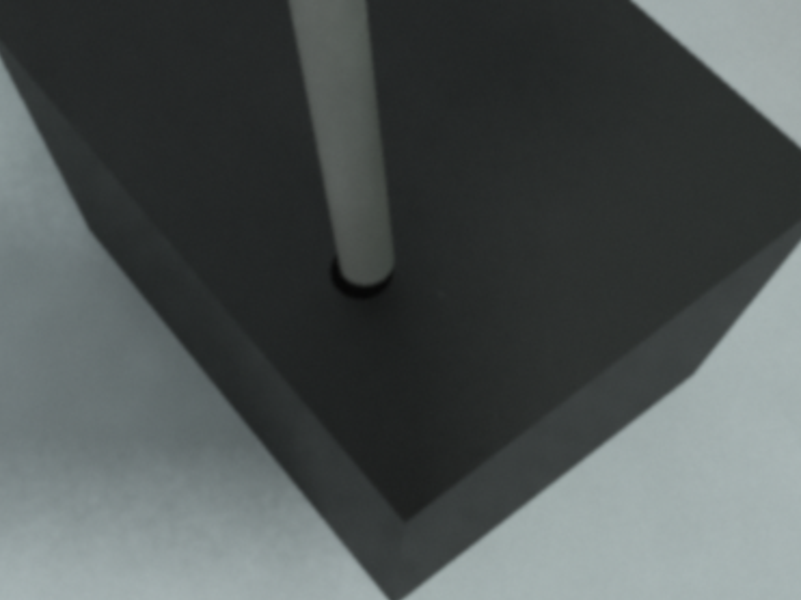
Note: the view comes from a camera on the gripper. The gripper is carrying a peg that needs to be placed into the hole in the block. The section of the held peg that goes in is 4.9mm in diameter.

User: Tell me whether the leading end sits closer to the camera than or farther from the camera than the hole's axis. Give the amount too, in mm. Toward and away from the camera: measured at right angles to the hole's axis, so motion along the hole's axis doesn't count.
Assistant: 0 mm
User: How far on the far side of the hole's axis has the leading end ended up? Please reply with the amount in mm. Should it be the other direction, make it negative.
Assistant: 0
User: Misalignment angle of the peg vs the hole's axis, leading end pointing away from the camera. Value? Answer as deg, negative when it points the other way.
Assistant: -8
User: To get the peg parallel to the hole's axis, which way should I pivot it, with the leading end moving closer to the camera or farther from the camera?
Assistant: Farther
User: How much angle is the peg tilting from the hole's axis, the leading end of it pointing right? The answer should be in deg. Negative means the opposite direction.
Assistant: 5
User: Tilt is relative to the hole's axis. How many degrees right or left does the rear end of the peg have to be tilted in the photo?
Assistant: 5° right.
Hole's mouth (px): [361, 271]
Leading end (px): [367, 264]
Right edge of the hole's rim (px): [393, 270]
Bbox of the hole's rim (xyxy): [329, 242, 393, 300]
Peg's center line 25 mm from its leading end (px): [333, 38]
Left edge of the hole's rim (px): [329, 272]
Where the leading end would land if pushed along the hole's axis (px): [367, 275]
